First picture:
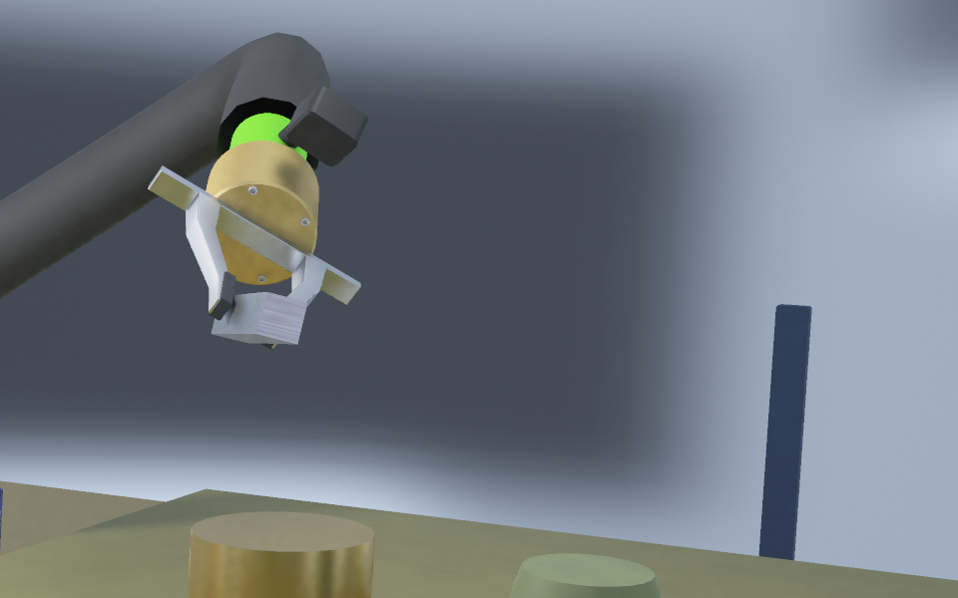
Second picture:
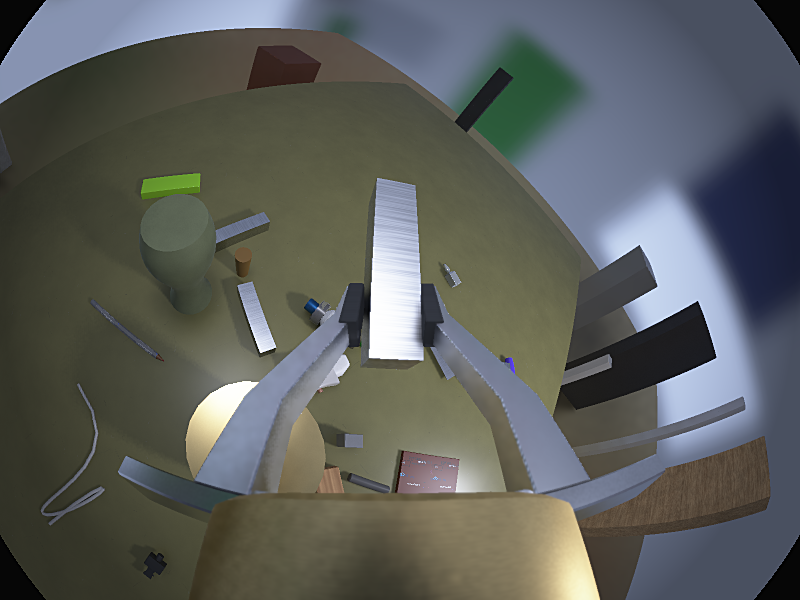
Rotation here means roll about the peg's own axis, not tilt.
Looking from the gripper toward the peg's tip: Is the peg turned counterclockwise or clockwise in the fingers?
clockwise
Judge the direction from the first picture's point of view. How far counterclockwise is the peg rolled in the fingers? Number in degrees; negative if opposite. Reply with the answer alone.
15
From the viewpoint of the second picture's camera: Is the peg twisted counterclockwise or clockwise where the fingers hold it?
clockwise
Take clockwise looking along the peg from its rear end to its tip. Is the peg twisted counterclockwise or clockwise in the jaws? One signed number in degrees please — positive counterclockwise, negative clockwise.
-15
